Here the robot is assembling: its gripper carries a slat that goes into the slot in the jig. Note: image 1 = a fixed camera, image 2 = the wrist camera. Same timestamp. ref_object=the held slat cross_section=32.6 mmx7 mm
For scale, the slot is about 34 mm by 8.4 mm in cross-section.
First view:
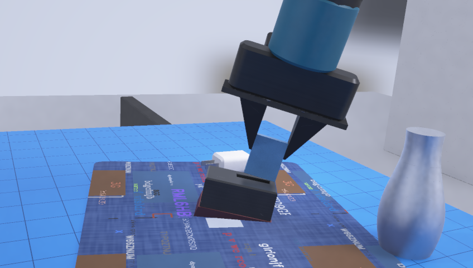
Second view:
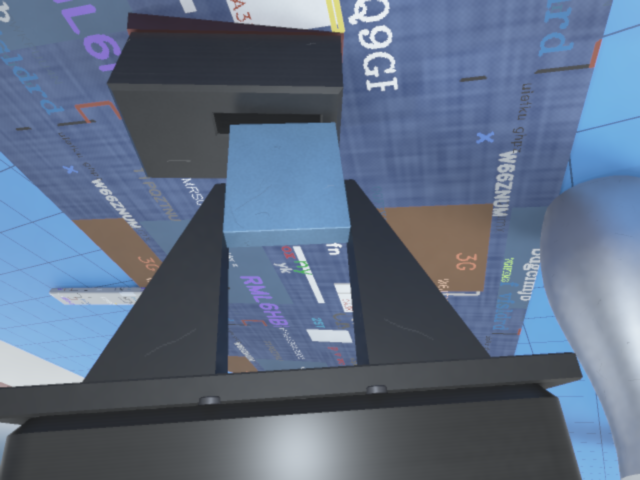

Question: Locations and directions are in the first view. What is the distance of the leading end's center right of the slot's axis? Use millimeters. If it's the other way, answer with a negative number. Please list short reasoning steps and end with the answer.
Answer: Leading end at [259, 176], slot at [253, 178]
Gap along the axis ≈ 3.7 mm
Pushed straight in, it lands at [258, 179]
Its miss has a component of 5.1 px right
Scale that way ≈ 0.99 px/mm
Offset = 5.1 / 0.99 = 5.2 mm
Final answer: 5.2
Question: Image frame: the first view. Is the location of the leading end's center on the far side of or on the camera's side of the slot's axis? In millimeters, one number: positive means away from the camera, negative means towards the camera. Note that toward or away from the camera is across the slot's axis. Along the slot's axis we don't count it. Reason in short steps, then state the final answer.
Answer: The first view: leading end at [259, 176], slot at [253, 178]
The second view: leading end at [283, 132], slot at [267, 125]
Let g be the gap along the axis, d the offset away from the first view's camera, and s the offset to the right in the first view
s ≈ 5.2 mm
In the first view it looks 3.9 mm out along the axis: 0.94 g + 0.33 d = 3.9
In the second view it looks 1.3 mm out along the axis: 0.64 g - 0.77 d - 0.05 s = 1.3
Solving: g = 3.8 mm, d = 1.1 mm
Final answer: 1.1
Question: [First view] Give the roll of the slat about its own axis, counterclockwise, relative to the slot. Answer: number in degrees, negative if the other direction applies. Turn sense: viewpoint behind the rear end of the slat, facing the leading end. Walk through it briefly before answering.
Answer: Across its leading end, its midline runs from [244, 171] to [274, 181]
Matched to the slot, that would run from [244, 171] to [274, 180]
So it's rolled about 1° clockwise
Final answer: -1
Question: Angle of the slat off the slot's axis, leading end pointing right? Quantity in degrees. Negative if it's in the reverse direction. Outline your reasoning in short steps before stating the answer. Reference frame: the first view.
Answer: Leading end at [259, 176]
30 mm back along its center line: [268, 149]
If it were straight, that would be at [266, 148]
The difference has a component of 2.3 px right
At about 1.0 px/mm, that's 2.3 / 1.0 = 2.3 mm
Its rear end leans asin(2.3 / 30) = 4° that way, so its leading end points left
Final answer: -4
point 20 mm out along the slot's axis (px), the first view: [258, 160]
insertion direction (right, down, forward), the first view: [-0.22, 0.94, 0.25]
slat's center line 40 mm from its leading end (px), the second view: [287, 232]
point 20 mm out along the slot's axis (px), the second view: [263, 169]
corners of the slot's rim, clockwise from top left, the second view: [213, 114], [320, 115], [320, 136], [217, 135]
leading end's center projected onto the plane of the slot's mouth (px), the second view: [284, 124]
